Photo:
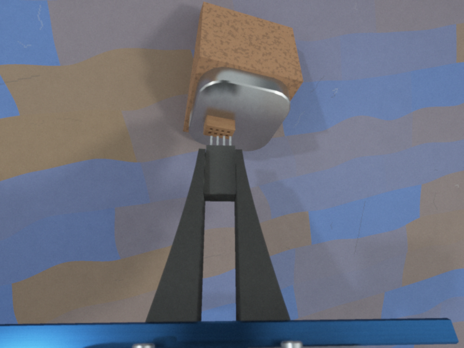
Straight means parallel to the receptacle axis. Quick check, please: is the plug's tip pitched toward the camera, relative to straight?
No
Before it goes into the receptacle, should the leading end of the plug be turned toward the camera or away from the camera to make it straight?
toward
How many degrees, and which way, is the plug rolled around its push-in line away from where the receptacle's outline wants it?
14.2° counterclockwise.
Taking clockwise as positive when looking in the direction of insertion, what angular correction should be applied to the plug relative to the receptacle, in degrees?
14.2°
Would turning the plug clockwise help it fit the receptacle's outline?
Yes.
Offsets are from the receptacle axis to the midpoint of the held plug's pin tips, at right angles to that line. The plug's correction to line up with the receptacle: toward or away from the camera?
Away
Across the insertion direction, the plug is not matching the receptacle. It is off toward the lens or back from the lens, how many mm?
Toward the lens, 3.9 mm.
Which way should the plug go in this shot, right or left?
It should go left.
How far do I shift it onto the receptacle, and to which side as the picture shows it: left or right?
0.8 mm to the left
